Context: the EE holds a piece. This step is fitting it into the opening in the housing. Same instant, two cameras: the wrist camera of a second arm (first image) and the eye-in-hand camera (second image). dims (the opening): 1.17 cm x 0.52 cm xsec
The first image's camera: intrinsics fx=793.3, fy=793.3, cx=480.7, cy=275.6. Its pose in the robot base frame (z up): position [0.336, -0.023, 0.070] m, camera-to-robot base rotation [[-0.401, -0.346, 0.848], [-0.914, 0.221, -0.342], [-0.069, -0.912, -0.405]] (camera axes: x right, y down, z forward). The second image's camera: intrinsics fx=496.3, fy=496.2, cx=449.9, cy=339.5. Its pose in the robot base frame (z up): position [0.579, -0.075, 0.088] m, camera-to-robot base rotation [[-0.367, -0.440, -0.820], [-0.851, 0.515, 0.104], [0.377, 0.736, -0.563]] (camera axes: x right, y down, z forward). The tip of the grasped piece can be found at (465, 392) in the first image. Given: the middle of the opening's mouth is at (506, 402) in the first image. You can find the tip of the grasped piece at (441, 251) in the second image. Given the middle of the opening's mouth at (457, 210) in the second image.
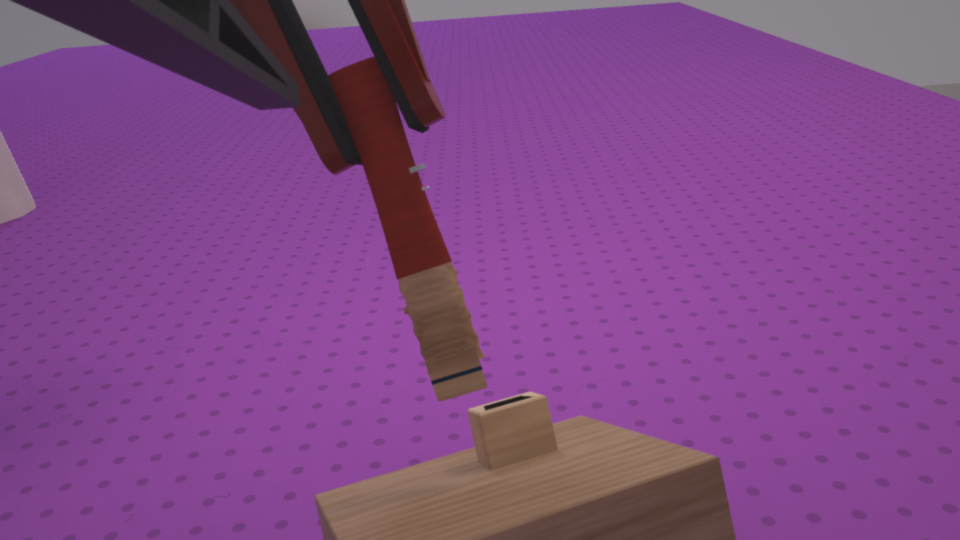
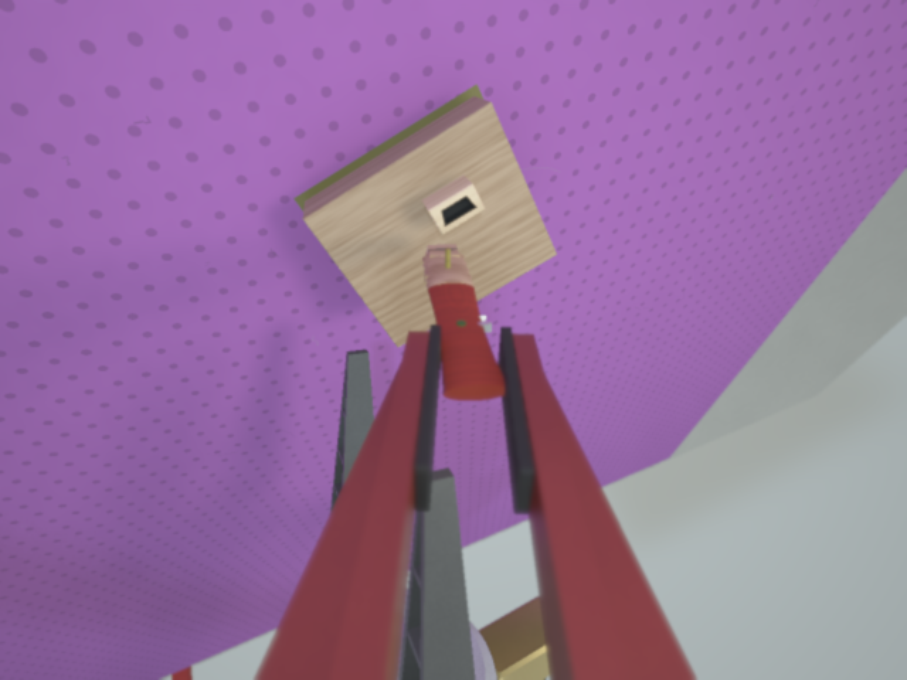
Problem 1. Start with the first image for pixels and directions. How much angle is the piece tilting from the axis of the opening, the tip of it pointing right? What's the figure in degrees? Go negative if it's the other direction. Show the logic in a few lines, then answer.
Tip at (465, 392)
50 mm back along its center line: (387, 162)
If it were straight, that would be at (413, 155)
The difference has a component of 27.0 px left
At about 4.89 px/mm, that's 27.0 / 4.89 = 5.5 mm
Its back end leans asin(5.5 / 50) = 6° that way, so its tip points right
Final answer: 6
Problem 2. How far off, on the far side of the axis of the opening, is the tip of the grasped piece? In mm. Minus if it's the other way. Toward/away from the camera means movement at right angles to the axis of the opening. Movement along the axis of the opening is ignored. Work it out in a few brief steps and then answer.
The first image: tip at (465, 392), opening at (506, 402)
The second image: tip at (441, 251), opening at (457, 210)
Let g be the gap along the axis, d the offset away from the first image's camera, and s the offset to the right in the first image
s ≈ -8.1 mm
In the first image it looks 3.7 mm out along the axis: 0.98 g + 0.19 d = 3.7
In the second image it looks 6.3 mm out along the axis: 0.35 g - 0.83 d + 0.43 s = 6.3
Solving: g = 5.6 mm, d = -9.4 mm
Final answer: -9.4
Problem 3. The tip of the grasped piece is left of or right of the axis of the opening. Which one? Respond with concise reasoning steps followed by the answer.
Tip at (465, 392), opening at (506, 402)
Gap along the axis ≈ 5.7 mm
Pushed straight in, it lands at (471, 418)
Its miss has a component of 37.9 px left
Scale that way ≈ 4.69 px/mm
Offset = 37.9 / 4.69 = 8.1 mm
Final answer: Left
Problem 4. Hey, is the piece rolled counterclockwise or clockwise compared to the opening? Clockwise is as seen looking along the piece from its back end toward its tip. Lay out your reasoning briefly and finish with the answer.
Across its tip, its midline runs from (442, 399) to (488, 385)
Matched to the opening, that would run from (442, 401) to (487, 383)
So it's rolled about 29° clockwise
Final answer: Clockwise
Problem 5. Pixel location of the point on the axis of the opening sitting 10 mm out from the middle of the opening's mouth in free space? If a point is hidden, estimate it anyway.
(496, 357)
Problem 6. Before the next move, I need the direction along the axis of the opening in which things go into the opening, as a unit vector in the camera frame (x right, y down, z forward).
[0.21, 0.98, 0.03]
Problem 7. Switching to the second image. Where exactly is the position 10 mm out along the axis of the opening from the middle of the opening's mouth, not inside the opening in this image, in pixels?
(465, 219)
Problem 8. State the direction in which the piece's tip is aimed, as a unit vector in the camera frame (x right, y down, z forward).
[-0.10, -0.52, 0.85]
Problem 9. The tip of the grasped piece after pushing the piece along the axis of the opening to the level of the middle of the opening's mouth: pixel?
(438, 245)
